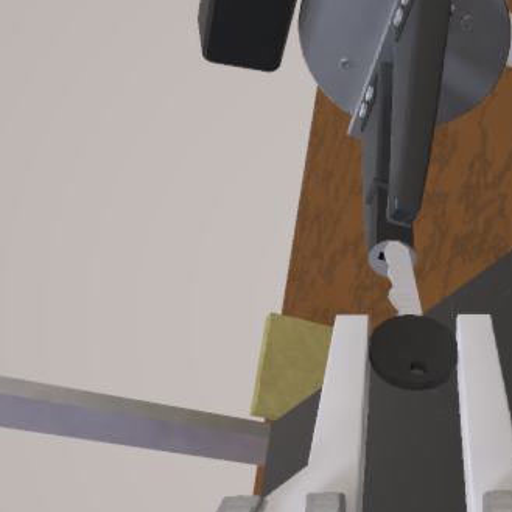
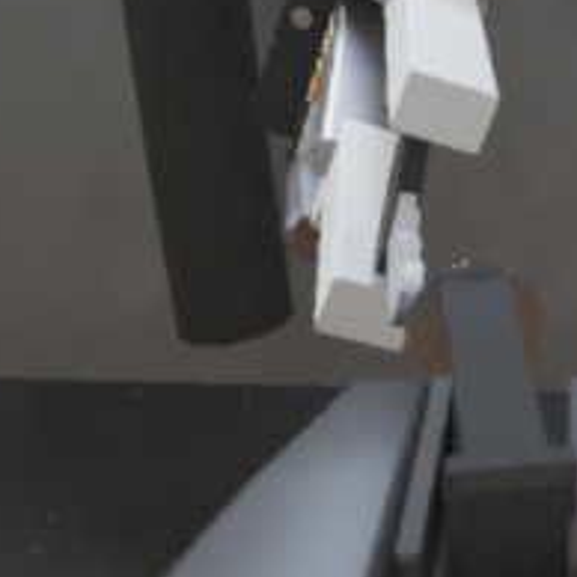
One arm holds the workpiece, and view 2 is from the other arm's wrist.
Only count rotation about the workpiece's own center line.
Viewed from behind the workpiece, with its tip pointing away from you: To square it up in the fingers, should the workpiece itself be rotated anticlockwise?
yes
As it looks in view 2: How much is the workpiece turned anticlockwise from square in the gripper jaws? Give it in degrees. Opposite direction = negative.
7
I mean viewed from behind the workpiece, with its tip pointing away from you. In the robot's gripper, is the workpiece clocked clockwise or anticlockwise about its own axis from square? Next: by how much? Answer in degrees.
clockwise, 7 deg
